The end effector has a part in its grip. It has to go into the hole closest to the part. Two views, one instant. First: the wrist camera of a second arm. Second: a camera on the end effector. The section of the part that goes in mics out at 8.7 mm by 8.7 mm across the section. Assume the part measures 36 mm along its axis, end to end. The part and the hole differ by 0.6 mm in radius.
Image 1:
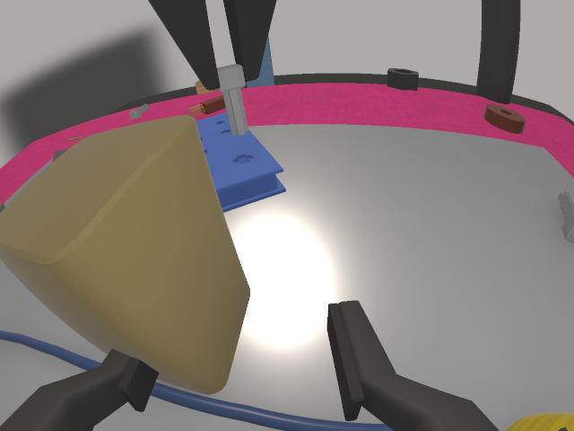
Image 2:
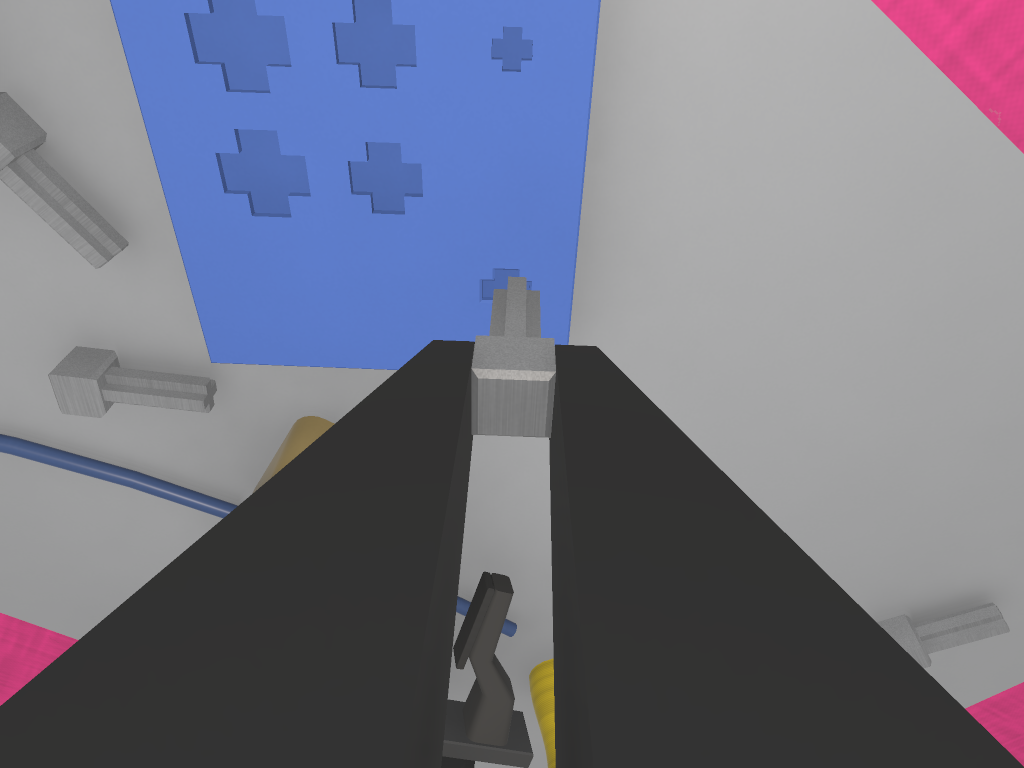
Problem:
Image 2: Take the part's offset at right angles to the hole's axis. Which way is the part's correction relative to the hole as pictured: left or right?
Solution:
Left
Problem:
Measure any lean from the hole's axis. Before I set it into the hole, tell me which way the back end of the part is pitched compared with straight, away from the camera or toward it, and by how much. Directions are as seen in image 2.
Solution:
Toward the camera by 2°
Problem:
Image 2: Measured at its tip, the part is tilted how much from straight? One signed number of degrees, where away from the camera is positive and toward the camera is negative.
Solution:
+2°
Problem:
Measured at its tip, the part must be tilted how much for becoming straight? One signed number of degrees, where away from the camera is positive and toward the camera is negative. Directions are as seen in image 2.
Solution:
-2°
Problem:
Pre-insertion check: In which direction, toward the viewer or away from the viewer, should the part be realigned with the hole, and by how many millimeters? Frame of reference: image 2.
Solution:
Away from the viewer, 6 mm
